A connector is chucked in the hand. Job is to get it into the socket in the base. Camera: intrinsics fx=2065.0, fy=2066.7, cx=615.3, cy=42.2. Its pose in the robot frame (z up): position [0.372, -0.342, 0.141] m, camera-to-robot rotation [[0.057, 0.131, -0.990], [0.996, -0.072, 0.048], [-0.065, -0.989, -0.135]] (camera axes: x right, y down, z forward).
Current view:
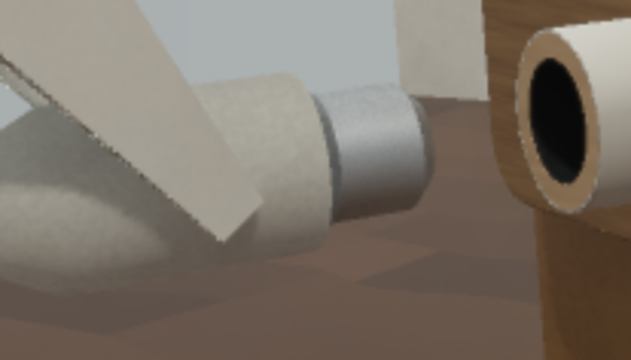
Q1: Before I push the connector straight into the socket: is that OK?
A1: Yes. It's lined up and straight, so push it straight in.
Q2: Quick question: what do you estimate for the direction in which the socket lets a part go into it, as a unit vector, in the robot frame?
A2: [-0.42, 0.91, 0.00]
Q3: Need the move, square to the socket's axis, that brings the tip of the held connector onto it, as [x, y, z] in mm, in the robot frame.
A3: [0.0, 0.0, 0.0]
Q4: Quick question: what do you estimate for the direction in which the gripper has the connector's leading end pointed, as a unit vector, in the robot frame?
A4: [-0.43, 0.90, 0.00]
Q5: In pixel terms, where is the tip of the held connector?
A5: (416, 143)
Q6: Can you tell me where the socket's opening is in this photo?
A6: (557, 121)
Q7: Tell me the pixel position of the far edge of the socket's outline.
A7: (530, 125)
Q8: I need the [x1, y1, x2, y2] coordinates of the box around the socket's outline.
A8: [528, 57, 587, 185]
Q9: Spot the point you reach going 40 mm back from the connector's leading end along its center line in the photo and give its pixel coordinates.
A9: (59, 199)
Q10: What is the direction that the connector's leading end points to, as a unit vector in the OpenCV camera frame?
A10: [0.88, -0.12, 0.46]
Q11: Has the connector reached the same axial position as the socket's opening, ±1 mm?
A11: No
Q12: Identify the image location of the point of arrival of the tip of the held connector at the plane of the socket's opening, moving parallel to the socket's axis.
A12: (557, 121)
